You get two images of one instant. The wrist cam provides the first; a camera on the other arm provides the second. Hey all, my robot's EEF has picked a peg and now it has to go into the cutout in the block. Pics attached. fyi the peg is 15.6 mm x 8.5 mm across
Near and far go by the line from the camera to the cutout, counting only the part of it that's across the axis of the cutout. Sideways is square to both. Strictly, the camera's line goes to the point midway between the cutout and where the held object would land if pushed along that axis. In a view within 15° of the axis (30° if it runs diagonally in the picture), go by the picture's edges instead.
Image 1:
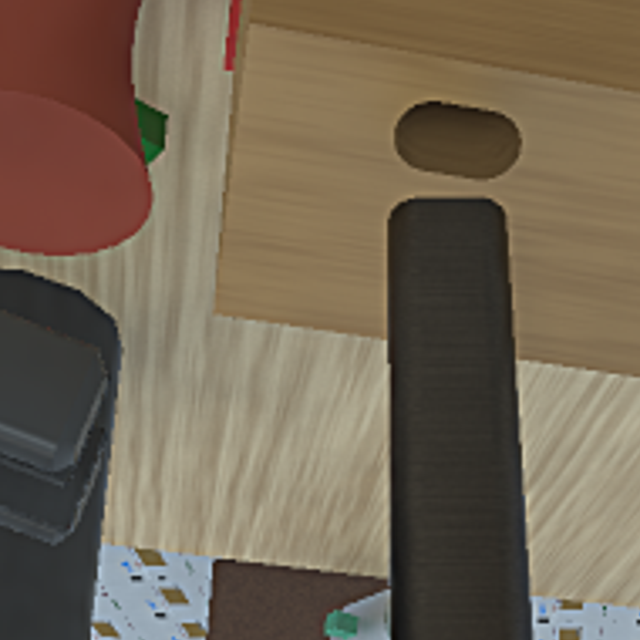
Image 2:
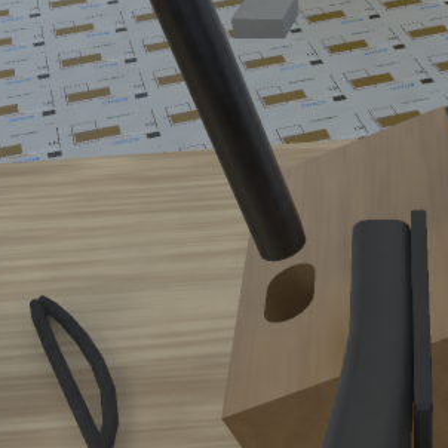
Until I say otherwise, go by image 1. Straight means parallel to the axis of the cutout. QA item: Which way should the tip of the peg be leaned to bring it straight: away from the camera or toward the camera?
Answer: The tip should be leaned 7° away from the camera.
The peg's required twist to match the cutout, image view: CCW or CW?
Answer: CW
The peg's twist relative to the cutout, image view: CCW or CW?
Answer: CCW
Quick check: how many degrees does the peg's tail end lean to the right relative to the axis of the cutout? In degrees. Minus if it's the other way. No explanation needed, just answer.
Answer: -1
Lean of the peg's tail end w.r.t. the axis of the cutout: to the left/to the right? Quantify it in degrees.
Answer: Left, 1°
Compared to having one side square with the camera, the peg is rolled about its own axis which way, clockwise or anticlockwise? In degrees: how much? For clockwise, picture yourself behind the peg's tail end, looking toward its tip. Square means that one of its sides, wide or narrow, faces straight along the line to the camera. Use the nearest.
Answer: Clockwise, 4°
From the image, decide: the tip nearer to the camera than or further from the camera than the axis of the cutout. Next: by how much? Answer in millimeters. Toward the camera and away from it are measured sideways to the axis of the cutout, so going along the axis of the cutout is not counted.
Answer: Further, 3.8 mm
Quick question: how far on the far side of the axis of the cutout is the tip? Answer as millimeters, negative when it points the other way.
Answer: 3.8
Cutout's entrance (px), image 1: (457, 141)
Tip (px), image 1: (447, 221)
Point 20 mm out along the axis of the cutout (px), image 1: (464, 232)
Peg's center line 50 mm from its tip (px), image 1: (458, 532)
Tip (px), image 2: (281, 238)
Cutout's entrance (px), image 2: (289, 292)
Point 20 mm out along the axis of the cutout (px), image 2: (238, 208)
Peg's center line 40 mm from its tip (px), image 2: (196, 36)
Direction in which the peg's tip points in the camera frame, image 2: [0.28, 0.81, 0.52]
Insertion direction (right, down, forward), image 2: [0.39, 0.76, 0.52]
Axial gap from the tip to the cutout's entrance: 11.9 mm
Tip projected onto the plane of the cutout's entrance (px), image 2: (310, 287)
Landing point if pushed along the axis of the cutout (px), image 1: (443, 168)
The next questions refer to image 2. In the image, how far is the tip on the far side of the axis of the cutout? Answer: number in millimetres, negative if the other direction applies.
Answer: -2.3
